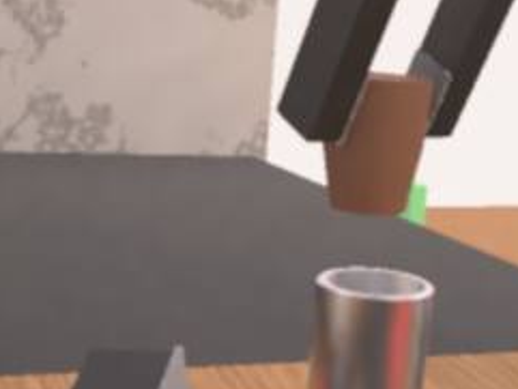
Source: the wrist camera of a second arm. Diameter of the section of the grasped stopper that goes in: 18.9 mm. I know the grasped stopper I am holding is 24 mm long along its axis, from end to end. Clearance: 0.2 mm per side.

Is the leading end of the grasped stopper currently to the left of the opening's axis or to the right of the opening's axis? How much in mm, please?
left, 2.9 mm
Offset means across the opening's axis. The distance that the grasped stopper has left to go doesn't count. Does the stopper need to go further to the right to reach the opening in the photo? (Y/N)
Y
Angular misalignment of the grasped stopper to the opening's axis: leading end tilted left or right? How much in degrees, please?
right, 1°
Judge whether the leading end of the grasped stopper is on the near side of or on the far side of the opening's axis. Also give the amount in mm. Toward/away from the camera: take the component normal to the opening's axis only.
near side, 3.4 mm
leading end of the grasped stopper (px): [367, 207]
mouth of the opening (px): [375, 282]
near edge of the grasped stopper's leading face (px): [366, 215]
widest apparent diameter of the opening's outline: 100 px
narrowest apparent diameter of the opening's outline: 25 px
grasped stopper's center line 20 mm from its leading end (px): [376, 100]
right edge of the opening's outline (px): [425, 286]
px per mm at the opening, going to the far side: 1.3
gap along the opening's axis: 15.0 mm
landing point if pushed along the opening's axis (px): [360, 285]
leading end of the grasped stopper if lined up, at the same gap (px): [383, 205]
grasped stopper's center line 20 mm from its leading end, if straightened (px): [377, 100]
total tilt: 1°
